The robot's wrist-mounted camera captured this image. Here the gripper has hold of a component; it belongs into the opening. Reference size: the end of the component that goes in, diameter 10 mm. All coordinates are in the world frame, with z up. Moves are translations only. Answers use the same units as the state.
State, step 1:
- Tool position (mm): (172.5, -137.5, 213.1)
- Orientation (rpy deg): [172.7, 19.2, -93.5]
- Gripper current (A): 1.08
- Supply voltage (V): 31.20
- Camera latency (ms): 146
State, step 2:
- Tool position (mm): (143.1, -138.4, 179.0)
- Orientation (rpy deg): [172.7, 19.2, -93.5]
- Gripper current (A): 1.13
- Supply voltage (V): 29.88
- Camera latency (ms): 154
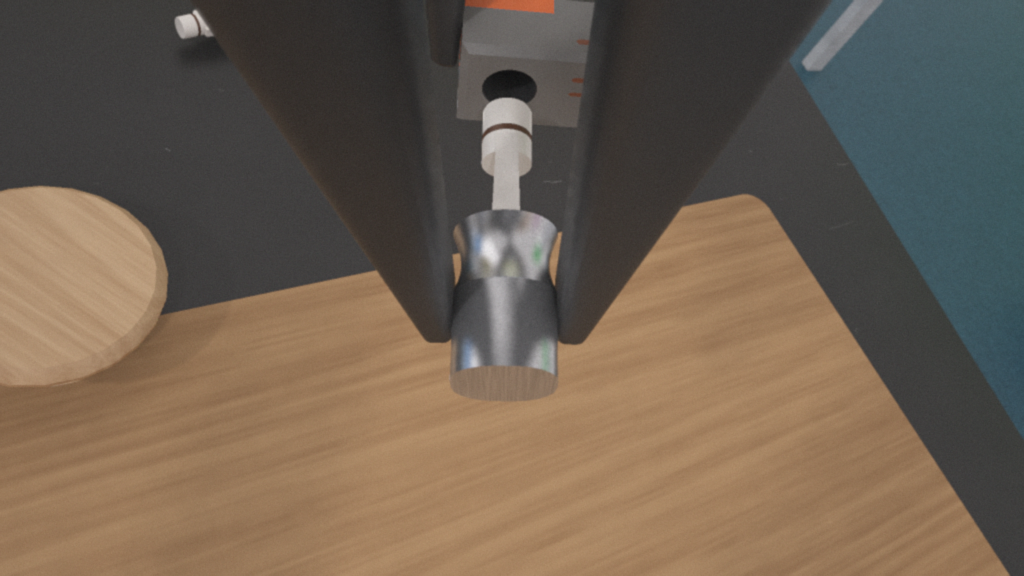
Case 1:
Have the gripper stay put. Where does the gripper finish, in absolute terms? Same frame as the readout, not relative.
(143.1, -138.4, 179.0)
